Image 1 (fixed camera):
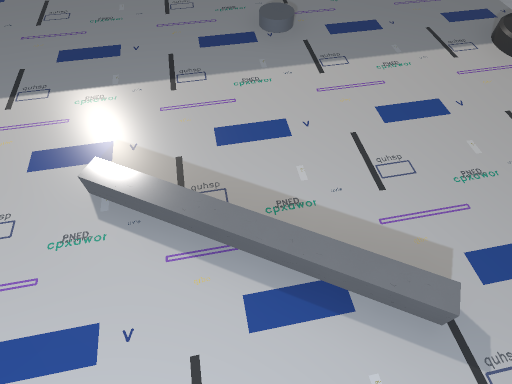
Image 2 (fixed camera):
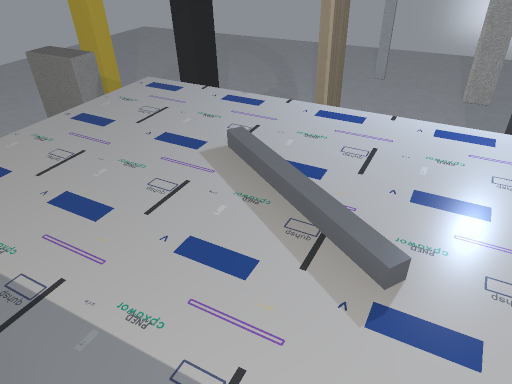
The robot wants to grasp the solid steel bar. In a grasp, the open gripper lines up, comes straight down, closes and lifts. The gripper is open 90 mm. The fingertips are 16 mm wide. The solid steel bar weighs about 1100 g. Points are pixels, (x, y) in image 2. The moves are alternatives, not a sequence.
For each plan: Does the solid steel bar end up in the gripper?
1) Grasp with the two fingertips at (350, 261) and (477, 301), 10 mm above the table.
No.
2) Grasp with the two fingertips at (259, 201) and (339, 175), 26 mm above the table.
No.
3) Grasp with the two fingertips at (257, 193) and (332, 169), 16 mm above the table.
Yes.
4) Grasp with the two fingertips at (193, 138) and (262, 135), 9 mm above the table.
No.
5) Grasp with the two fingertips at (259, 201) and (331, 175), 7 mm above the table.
Yes.
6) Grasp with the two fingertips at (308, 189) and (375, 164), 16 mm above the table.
No.
